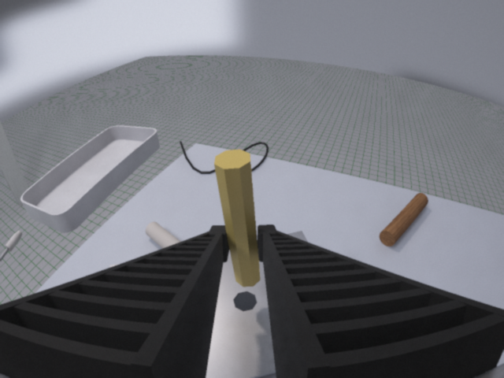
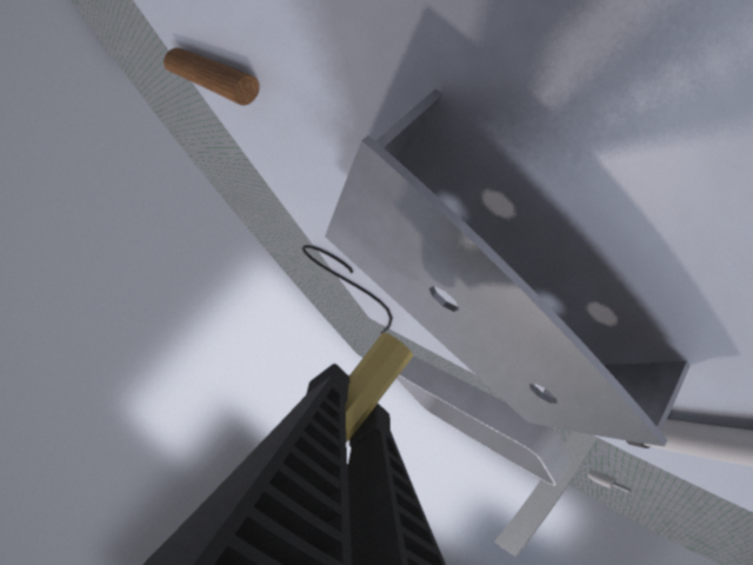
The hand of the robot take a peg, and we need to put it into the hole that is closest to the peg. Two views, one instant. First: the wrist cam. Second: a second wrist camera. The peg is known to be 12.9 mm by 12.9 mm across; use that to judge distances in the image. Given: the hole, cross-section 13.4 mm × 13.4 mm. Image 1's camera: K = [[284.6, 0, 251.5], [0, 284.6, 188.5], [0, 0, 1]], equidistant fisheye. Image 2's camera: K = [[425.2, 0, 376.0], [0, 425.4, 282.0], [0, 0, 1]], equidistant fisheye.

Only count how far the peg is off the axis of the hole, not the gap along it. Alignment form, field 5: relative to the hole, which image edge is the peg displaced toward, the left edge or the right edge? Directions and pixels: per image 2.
Left edge
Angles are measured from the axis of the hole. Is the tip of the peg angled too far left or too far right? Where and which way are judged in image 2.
Too far left
